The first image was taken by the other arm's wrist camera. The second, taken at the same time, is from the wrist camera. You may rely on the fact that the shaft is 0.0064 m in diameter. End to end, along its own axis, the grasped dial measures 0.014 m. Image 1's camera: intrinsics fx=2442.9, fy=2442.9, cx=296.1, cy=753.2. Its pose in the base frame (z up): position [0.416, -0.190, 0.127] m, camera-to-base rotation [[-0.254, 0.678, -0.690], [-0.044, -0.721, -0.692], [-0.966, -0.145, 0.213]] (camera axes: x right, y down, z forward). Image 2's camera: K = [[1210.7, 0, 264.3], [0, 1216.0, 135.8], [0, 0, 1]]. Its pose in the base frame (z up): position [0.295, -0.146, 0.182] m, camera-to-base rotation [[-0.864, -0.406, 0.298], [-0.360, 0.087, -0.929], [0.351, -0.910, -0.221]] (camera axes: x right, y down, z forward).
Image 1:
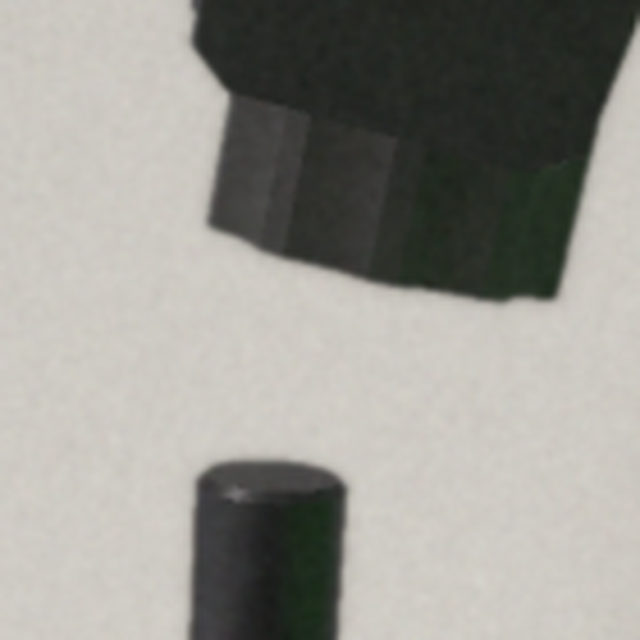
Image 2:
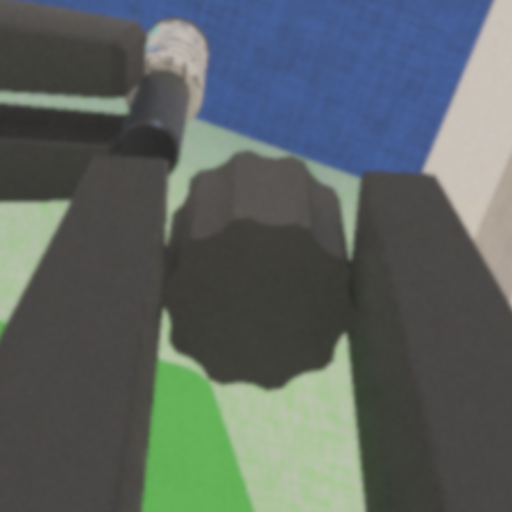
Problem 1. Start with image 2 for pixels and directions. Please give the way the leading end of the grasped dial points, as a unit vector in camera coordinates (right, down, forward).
[-0.01, -0.37, 0.93]
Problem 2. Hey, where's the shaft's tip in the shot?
(147, 152)
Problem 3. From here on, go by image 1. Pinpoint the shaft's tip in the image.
(272, 475)
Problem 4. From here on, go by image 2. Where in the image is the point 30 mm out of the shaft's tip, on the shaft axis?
(119, 255)
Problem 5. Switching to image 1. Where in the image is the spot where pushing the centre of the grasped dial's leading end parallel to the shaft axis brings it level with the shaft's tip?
(371, 421)
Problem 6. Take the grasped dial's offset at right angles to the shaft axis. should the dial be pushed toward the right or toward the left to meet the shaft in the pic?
toward the left
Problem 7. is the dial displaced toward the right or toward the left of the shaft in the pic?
toward the right
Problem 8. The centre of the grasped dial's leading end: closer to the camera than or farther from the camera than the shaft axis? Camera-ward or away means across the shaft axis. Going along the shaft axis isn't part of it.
Farther
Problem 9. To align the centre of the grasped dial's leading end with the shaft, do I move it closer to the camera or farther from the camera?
Closer
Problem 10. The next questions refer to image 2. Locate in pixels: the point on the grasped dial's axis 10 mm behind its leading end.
(258, 283)
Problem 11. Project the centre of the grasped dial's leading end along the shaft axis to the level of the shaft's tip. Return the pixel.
(256, 207)
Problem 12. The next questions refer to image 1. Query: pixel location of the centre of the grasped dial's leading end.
(382, 255)
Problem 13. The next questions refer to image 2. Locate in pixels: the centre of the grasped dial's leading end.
(258, 231)
